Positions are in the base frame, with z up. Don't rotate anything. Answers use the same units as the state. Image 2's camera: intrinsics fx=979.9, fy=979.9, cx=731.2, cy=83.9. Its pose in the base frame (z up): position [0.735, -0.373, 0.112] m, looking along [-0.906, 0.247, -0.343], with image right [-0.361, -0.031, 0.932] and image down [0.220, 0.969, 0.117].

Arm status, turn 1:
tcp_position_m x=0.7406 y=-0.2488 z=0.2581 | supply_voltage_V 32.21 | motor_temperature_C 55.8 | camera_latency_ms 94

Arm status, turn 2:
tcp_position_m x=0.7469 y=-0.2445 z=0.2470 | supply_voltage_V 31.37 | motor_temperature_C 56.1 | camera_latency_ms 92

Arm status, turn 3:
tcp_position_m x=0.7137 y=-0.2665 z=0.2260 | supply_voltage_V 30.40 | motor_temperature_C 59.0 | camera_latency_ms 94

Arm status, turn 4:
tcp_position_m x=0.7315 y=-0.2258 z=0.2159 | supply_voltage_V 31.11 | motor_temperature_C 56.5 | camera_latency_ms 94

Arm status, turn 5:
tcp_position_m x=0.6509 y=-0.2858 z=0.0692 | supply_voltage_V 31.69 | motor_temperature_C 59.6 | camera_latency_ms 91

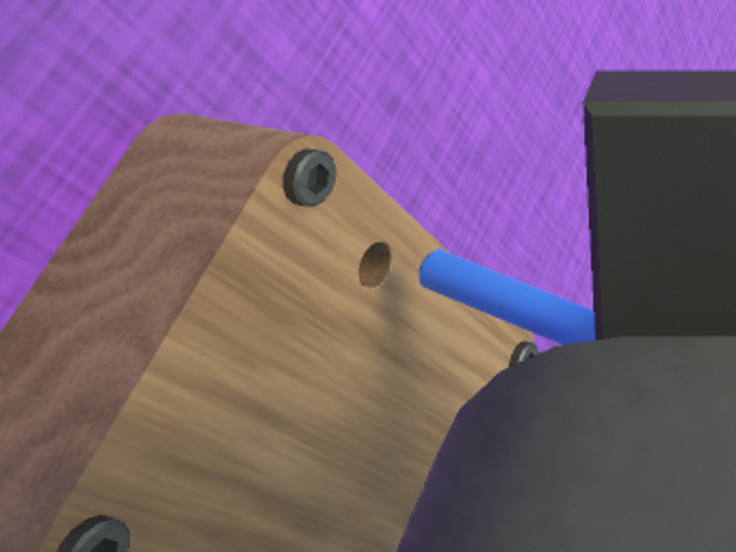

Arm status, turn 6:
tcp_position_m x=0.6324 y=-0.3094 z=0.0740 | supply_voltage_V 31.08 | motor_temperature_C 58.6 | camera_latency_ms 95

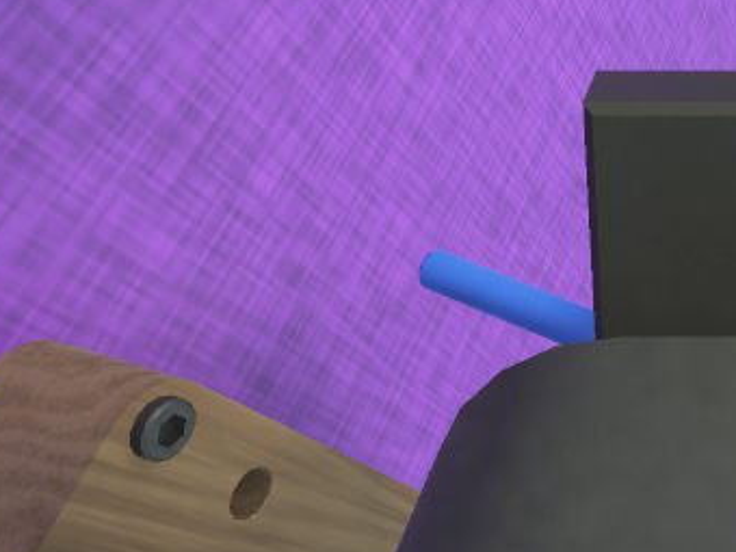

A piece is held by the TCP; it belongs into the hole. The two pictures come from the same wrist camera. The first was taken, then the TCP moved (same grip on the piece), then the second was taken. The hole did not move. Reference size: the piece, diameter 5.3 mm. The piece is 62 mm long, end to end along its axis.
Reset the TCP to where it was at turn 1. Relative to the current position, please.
x=0.1082 y=0.0606 z=0.1841
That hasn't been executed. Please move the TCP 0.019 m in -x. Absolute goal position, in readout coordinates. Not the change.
x=0.6134 y=-0.3094 z=0.0740
